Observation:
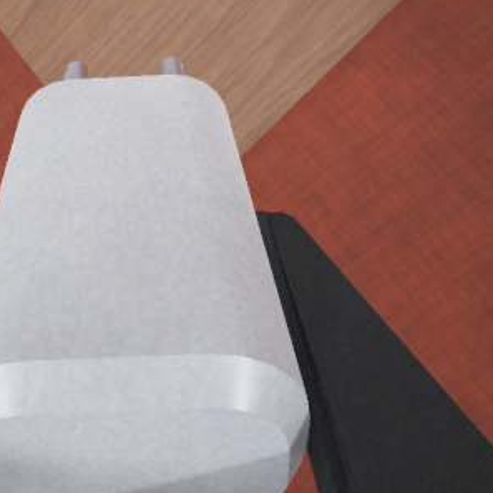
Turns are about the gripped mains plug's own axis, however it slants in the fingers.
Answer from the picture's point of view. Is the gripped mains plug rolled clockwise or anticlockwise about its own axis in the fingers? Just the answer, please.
anticlockwise
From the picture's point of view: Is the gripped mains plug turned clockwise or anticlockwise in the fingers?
anticlockwise
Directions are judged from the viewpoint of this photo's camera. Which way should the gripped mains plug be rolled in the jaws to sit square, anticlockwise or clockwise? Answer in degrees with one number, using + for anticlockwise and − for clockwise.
-3
